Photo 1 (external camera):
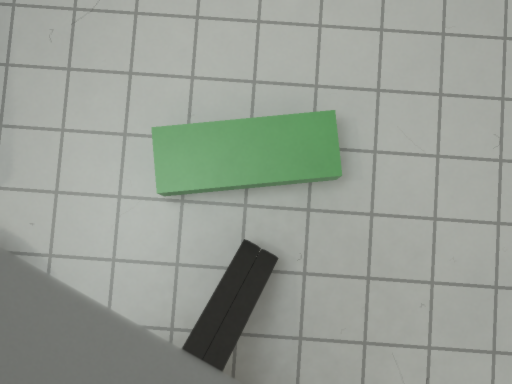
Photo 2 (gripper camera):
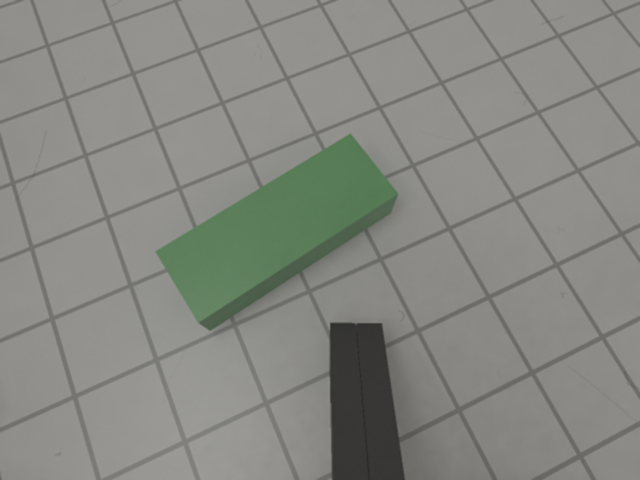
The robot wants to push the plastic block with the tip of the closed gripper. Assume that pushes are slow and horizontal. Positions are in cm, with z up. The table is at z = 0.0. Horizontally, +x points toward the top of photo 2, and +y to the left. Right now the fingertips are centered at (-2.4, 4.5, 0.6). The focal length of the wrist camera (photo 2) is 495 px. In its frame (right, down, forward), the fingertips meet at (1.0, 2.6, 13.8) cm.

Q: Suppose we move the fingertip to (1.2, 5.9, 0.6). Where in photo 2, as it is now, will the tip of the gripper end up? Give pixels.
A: (307, 215)

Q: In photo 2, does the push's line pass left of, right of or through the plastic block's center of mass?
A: Right of it

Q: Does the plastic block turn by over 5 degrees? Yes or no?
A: Yes
